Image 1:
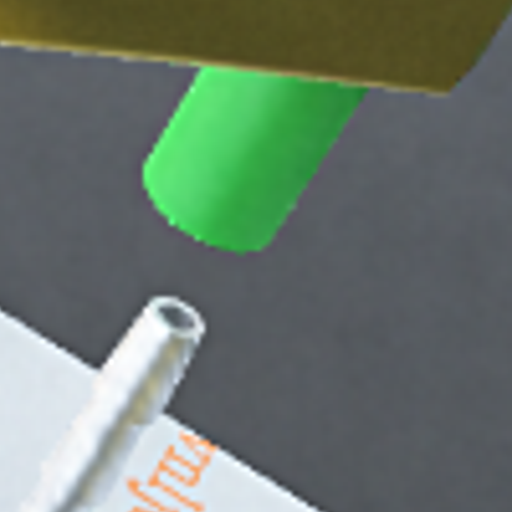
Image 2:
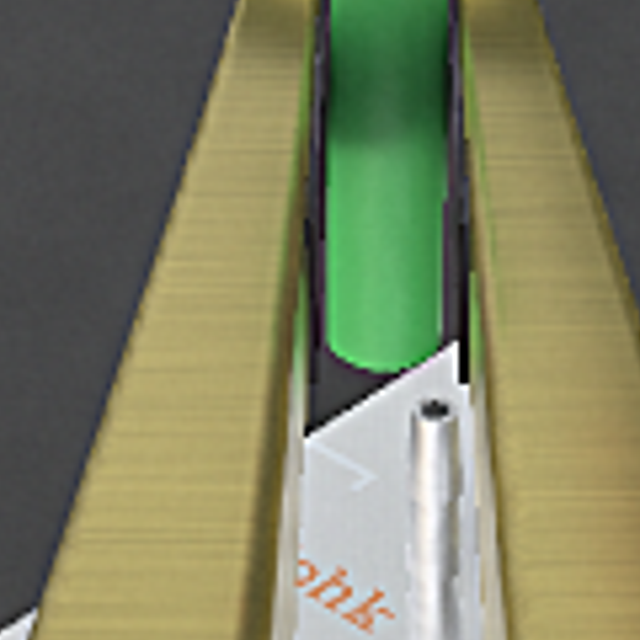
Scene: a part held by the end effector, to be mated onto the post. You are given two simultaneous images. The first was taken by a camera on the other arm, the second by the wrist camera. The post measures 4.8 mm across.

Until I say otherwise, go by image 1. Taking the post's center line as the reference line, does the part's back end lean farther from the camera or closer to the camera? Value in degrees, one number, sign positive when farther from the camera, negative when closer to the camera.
-1

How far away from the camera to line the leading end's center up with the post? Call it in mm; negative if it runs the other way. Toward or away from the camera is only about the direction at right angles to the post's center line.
-4

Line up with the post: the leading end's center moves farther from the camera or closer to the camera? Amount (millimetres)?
4 mm closer

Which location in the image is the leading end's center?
(206, 205)

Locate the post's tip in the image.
(177, 317)

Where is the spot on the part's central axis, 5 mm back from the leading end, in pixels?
(244, 143)

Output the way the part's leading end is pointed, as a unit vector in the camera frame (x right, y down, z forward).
[-0.49, 0.66, 0.57]

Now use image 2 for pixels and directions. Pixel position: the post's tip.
(435, 409)

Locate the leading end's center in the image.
(384, 340)

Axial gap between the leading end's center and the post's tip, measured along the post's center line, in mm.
6 mm

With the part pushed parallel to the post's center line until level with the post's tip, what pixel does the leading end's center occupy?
(384, 404)

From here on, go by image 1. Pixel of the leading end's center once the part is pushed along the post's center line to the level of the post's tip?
(164, 274)
